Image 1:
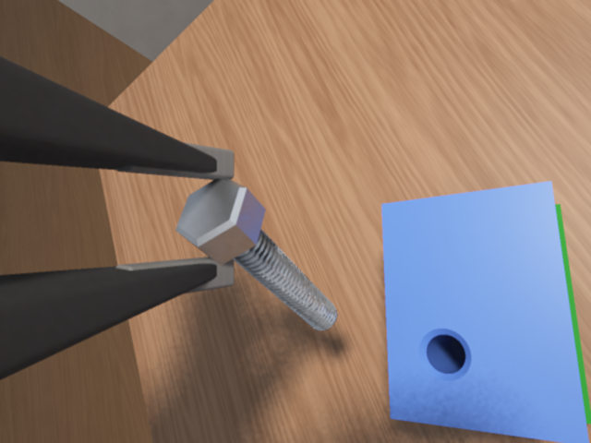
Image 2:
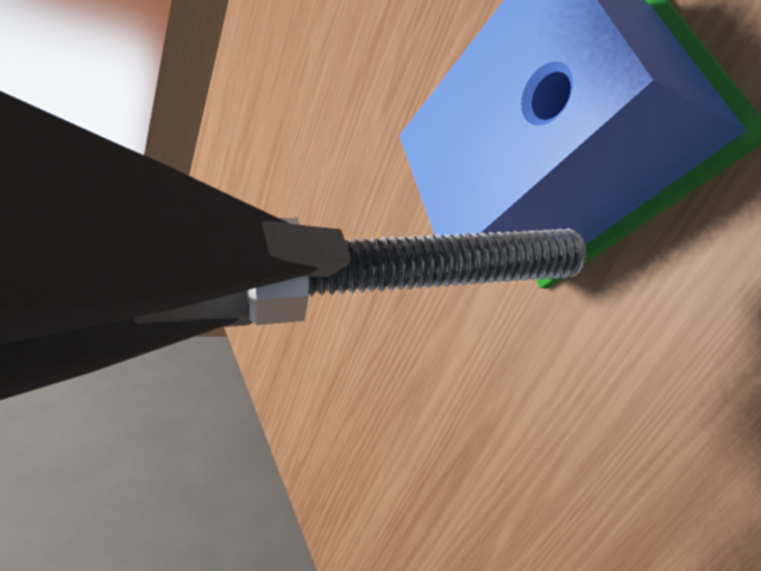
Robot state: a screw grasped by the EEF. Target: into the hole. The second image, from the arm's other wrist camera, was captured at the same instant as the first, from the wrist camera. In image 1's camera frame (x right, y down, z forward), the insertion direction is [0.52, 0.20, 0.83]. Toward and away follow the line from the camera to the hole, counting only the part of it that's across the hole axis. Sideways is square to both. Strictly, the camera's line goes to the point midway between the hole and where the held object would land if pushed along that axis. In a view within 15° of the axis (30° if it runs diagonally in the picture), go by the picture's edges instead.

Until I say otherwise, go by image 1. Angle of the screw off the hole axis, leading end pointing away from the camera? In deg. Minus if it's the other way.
6
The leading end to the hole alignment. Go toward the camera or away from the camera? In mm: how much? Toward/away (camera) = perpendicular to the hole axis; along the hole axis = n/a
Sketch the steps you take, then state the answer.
Image 1: leading end at (323, 316), hole at (444, 354)
Image 2: leading end at (571, 252), hole at (545, 93)
Let g be the gap along the axis, d the offset away from image 1's camera, and s the offset downward in image 1
s ≈ -16.7 mm
In image 1 it looks 35.7 mm out along the axis: 0.22 g + 0.94 d + 0.25 s = 35.7
In image 2 it looks -22.1 mm out along the axis: 0.69 g - 0.68 d - 0.25 s = -22.1
Solving: g = 3.0 mm, d = 41.7 mm
Answer: 41.7 mm toward
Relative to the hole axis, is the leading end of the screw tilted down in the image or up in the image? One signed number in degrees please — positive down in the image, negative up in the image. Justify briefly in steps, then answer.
Leading end at (323, 316)
50 mm back along its center line: (259, 255)
If it were straight, that would be at (242, 316)
The difference has a component of 58.7 px up in the image
At about 3.47 px/mm, that's 58.7 / 3.47 = 16.9 mm
Its back end leans asin(16.9 / 50) = 20° that way, so its leading end points down in the image
Answer: 20
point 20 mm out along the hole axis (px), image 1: (429, 359)
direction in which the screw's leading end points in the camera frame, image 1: [0.43, 0.54, 0.73]
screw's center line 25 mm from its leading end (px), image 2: (477, 258)
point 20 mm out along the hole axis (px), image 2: (493, 72)
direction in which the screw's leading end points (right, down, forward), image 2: [0.96, -0.07, 0.27]
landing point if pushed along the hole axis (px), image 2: (579, 254)
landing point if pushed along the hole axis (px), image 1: (327, 316)
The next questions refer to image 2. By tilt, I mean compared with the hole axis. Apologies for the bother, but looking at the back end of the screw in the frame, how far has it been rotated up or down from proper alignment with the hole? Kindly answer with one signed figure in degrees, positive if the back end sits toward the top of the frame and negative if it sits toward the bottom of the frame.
-14°
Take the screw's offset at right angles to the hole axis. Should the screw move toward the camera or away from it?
away
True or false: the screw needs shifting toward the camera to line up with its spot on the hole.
False
